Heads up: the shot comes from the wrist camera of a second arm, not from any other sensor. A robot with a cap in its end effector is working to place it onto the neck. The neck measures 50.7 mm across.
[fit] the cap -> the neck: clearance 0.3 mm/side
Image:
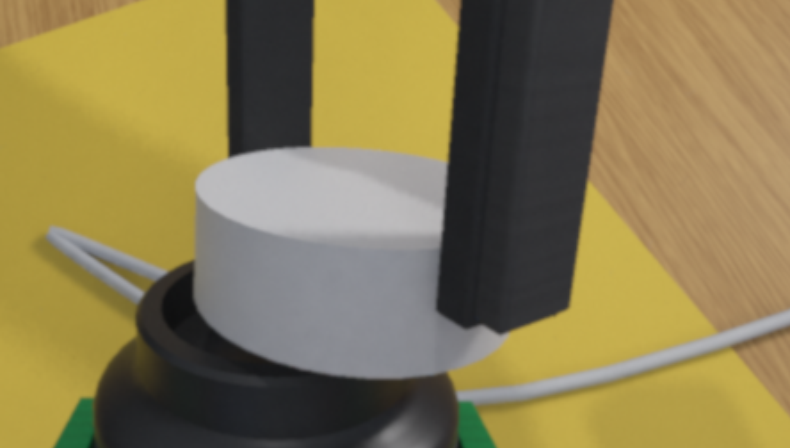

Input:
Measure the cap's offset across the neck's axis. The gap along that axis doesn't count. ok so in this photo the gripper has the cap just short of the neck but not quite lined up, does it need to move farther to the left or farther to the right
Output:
farther to the left
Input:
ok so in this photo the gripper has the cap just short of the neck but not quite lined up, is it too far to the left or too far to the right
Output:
too far to the right
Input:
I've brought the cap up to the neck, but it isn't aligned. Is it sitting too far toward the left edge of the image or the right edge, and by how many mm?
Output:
The right edge, 13.2 mm
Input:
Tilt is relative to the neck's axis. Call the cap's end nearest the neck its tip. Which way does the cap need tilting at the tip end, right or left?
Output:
Right
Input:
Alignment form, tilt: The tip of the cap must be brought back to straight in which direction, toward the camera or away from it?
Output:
The tip must be brought back 1.9° away from the camera.
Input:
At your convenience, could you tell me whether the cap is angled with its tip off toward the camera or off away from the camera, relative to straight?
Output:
Toward
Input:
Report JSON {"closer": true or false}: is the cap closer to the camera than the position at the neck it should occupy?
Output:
{"closer": true}
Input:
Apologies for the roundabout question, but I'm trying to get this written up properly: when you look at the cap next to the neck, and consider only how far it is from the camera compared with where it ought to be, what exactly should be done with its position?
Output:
Move it farther from the camera
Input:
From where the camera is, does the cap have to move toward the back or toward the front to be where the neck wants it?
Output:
back
